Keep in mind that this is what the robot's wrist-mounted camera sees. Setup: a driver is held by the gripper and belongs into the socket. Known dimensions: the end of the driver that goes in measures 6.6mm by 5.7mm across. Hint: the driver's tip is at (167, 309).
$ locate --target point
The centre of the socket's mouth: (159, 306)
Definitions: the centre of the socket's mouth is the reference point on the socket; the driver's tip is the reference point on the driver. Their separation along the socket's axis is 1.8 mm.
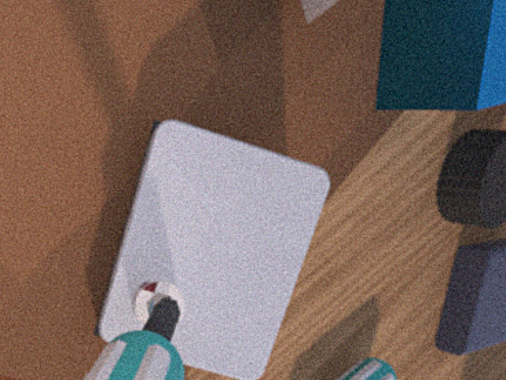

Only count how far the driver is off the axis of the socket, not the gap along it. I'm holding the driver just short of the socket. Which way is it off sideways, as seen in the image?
Right.

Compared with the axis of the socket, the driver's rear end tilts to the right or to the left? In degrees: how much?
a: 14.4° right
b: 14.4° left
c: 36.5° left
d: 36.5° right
b

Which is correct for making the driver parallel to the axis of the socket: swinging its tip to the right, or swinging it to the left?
left

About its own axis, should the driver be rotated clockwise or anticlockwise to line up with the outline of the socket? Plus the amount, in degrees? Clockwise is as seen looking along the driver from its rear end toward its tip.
clockwise, 4.9°

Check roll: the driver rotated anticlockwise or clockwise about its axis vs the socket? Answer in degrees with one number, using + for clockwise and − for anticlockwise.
-4.9

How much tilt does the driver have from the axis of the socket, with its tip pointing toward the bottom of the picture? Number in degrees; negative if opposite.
-9.0

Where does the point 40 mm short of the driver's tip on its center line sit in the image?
(142, 369)

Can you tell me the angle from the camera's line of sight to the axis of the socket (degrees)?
9.9°

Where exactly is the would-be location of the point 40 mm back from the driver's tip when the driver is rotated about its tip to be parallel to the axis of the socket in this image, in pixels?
(198, 336)

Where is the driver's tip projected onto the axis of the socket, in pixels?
(160, 307)

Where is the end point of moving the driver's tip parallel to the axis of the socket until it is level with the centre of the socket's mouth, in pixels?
(166, 308)

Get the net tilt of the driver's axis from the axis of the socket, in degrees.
17.1°
